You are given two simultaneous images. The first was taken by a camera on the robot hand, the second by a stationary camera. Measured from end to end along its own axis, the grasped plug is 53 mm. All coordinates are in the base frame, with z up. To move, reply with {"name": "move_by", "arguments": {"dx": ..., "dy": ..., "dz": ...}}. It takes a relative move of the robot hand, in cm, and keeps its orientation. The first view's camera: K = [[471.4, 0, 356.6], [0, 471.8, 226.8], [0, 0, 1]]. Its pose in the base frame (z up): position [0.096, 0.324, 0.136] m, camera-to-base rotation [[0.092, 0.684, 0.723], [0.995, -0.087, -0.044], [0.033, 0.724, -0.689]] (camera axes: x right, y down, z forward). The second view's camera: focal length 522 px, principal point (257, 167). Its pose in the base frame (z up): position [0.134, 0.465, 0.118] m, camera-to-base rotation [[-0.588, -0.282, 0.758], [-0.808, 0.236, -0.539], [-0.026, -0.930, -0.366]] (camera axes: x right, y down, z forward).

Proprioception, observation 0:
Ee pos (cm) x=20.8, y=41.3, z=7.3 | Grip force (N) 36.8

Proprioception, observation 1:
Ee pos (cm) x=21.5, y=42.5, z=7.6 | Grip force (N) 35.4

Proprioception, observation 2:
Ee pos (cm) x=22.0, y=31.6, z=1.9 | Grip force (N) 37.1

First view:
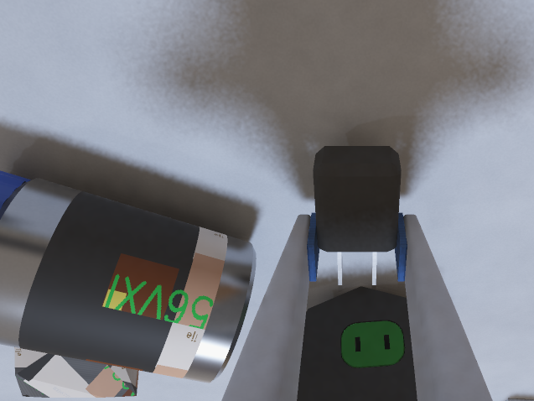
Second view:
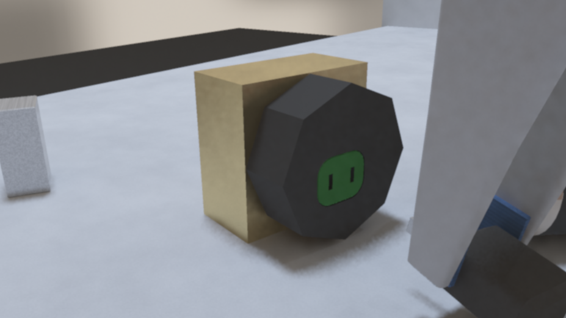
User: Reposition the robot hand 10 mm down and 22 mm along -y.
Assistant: {"name": "move_by", "arguments": {"dx": 0.0, "dy": -2.2, "dz": -1.0}}

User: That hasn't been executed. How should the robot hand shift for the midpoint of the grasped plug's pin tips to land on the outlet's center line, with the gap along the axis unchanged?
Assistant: {"name": "move_by", "arguments": {"dx": 0.0, "dy": 0.3, "dz": 0.5}}

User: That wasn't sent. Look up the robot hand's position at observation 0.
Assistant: x=20.8, y=41.3, z=7.3
